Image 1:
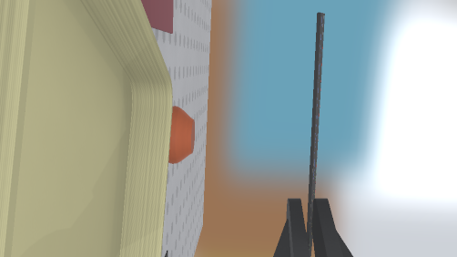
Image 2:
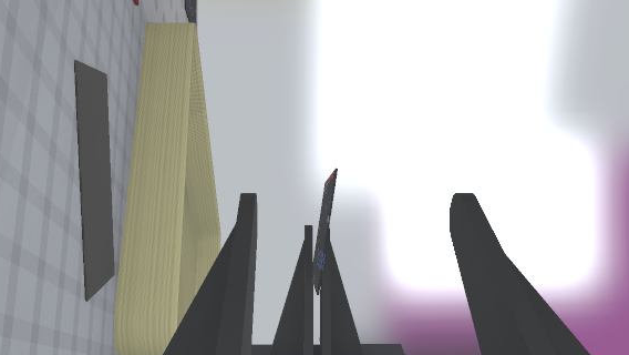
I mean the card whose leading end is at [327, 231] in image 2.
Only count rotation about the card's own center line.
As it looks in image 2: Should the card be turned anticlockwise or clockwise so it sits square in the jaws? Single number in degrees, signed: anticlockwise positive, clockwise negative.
+9

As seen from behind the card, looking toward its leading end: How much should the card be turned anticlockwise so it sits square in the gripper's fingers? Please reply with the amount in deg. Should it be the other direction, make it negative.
-9

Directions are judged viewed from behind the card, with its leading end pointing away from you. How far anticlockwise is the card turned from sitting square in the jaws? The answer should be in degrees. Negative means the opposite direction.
+9
